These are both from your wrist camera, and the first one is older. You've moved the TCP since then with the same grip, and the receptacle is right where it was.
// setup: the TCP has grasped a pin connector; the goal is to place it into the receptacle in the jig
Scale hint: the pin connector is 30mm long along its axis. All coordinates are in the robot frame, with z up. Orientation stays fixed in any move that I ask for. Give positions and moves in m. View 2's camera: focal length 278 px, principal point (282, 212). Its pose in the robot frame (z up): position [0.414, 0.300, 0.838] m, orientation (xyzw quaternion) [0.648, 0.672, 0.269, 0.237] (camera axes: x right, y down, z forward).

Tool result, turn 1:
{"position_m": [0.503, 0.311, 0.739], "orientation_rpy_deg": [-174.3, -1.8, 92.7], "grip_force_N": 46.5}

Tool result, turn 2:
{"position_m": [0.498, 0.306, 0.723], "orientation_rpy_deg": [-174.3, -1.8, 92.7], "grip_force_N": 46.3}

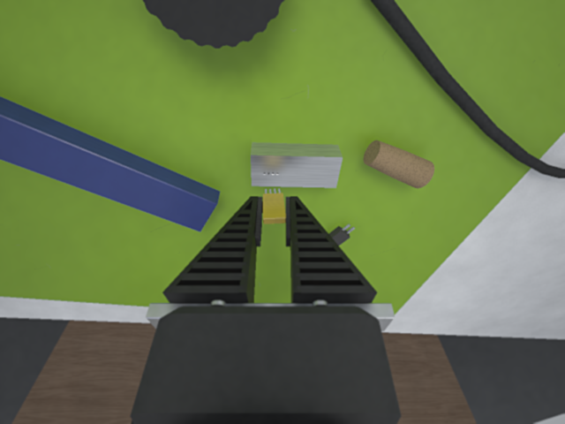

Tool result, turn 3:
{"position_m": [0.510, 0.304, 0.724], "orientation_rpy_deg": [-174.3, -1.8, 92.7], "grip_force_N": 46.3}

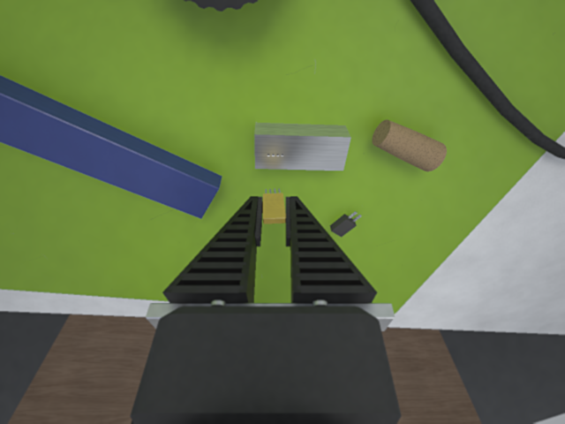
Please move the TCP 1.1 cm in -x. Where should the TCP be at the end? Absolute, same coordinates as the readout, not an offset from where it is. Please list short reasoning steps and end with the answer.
Now at [0.510, 0.304, 0.724]
Move by [-0.011, 0.000, 0.000]
x: 0.510 - 0.011 = 0.499
y: 0.304 + 0.000 = 0.304
z: 0.724 + 0.000 = 0.724
Answer: [0.499, 0.304, 0.724]

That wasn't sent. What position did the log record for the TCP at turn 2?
[0.498, 0.306, 0.723]

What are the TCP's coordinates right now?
[0.510, 0.304, 0.724]
